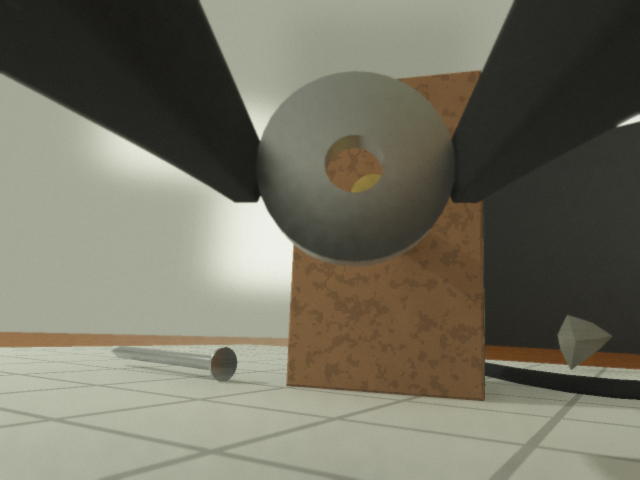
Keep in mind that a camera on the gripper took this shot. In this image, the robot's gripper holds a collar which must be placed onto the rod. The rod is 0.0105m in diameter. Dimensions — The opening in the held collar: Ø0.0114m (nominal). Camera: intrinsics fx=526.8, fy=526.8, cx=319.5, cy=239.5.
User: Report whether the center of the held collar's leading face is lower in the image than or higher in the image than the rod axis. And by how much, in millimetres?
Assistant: higher, 0.1 mm
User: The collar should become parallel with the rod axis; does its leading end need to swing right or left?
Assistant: right
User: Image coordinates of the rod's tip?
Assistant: (371, 195)
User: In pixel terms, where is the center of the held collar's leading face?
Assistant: (354, 174)
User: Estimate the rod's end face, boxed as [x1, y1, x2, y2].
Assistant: [350, 174, 394, 217]
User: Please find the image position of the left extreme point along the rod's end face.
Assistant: (350, 197)
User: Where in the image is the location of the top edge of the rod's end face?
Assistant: (371, 174)
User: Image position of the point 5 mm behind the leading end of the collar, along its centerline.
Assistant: (354, 167)
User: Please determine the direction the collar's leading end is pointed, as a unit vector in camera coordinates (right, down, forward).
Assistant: [0.06, 0.18, 0.98]
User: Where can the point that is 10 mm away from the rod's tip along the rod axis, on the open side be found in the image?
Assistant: (362, 184)
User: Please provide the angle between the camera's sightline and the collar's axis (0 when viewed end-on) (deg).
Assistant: 17 degrees
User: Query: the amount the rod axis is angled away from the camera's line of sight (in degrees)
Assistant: 19 degrees
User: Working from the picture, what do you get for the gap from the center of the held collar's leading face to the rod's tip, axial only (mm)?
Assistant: 17.1 mm
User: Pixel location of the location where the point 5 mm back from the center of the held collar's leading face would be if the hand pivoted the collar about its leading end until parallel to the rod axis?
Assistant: (348, 167)
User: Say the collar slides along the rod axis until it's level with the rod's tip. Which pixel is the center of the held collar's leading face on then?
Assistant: (371, 195)
